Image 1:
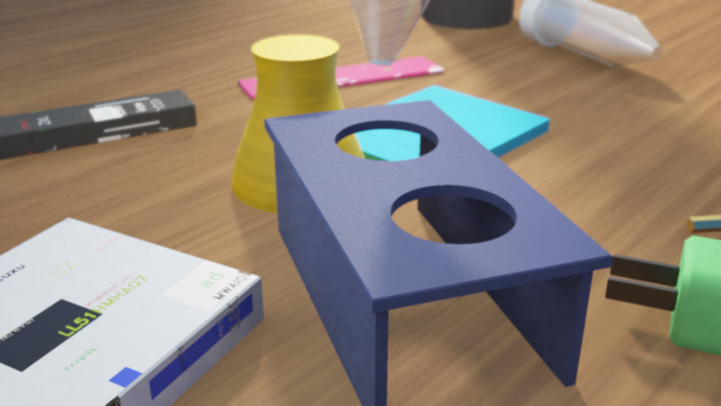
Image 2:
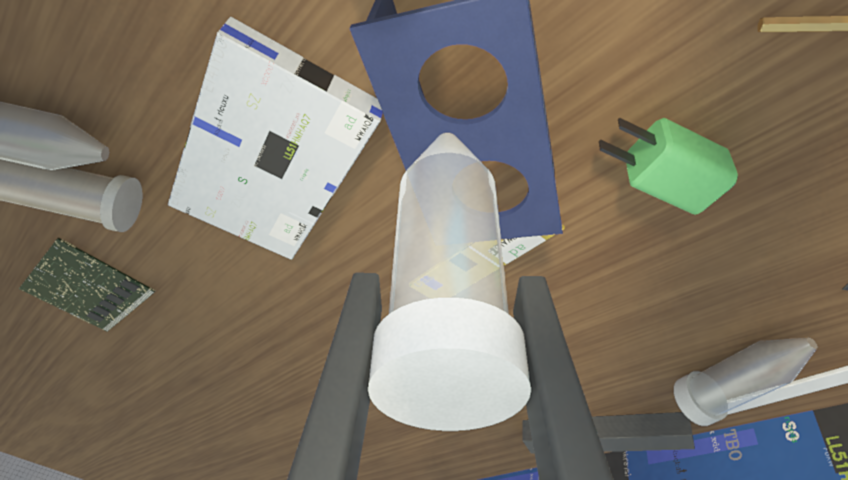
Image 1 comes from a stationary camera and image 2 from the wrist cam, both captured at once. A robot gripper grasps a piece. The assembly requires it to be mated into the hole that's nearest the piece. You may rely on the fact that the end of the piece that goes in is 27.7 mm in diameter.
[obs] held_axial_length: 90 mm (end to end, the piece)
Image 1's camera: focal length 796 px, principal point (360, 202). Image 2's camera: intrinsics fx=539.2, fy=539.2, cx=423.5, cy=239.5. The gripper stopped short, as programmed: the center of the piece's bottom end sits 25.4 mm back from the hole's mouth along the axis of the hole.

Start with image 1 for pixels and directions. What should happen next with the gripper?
Tilt the piece's rear end 6 degrees left and 3 degrees towards the camera, pivoting on its tip. Move the piece 2.2 mm right and 4.9 mm away from the camera. Then guide it straight in.
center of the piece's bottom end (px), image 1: (380, 62)
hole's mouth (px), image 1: (386, 139)
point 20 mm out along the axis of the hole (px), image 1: (387, 75)
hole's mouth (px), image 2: (462, 86)
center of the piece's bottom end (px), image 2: (447, 142)
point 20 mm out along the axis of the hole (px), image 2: (456, 120)
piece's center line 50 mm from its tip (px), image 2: (448, 254)
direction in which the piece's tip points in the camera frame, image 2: [0.03, -0.71, 0.71]
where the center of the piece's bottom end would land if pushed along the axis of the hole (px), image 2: (454, 98)
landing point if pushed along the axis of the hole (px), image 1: (379, 145)

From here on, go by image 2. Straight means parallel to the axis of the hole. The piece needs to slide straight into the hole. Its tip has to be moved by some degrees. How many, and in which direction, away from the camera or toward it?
3 degrees, toward the camera.

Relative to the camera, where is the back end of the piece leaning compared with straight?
Toward the camera
